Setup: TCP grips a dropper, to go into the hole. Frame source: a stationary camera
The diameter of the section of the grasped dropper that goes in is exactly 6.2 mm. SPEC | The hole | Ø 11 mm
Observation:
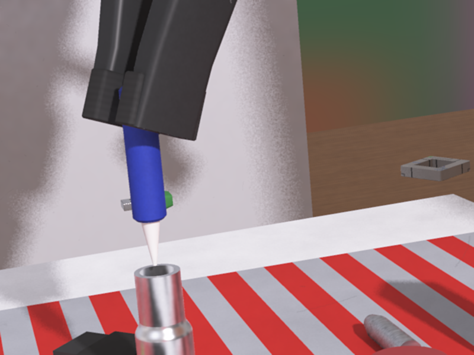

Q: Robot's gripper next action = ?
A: It's lined up and straight, so guide it straight in.
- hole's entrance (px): [157, 270]
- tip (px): [155, 265]
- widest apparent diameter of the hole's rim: 35 px
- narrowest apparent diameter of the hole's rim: 10 px
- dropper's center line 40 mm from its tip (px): [141, 140]
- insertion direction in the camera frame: [0.09, 0.97, 0.22]
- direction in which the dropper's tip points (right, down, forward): [0.08, 0.97, 0.22]
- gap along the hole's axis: 1.6 mm
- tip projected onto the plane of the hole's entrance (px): [155, 269]
